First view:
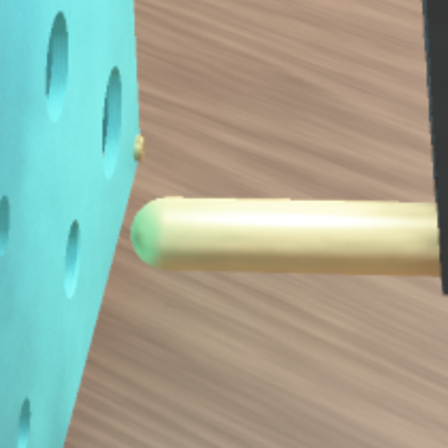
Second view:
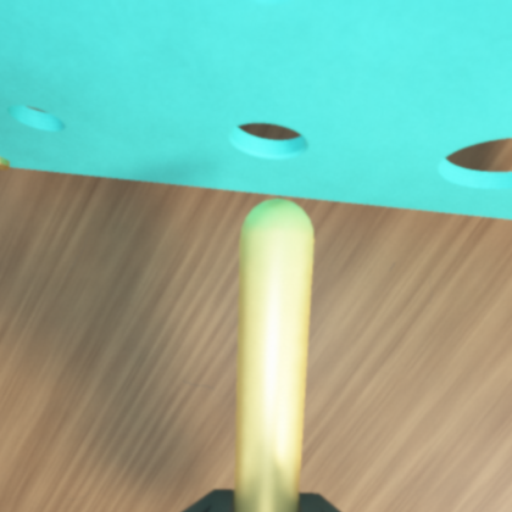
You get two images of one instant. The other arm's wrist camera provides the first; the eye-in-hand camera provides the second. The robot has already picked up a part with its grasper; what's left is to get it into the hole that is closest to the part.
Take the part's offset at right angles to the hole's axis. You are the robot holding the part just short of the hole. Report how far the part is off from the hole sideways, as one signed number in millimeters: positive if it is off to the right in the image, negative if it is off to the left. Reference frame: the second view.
+2.8 mm
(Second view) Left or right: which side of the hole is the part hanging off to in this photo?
right
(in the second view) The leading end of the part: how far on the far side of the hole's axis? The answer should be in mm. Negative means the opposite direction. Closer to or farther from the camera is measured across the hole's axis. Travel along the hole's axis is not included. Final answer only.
-4.6
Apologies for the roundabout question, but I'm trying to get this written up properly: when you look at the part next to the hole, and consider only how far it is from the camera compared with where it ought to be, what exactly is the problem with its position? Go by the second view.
It's too close to the camera
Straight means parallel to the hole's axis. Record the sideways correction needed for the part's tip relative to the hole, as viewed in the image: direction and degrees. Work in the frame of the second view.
Right, 4°
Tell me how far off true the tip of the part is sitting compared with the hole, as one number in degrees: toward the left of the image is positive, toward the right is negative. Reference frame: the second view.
4°
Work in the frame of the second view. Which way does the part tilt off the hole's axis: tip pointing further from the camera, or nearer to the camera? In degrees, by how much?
0°
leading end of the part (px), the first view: (131, 233)
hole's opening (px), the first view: (72, 259)
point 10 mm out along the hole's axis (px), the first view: (128, 263)
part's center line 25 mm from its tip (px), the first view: (274, 236)
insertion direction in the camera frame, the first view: [-0.98, -0.07, 0.17]
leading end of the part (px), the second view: (278, 201)
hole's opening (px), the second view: (268, 142)
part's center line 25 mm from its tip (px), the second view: (272, 350)
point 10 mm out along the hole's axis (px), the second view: (261, 204)
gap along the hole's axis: 10.3 mm
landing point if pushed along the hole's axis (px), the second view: (285, 132)
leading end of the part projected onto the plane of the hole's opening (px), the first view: (74, 228)
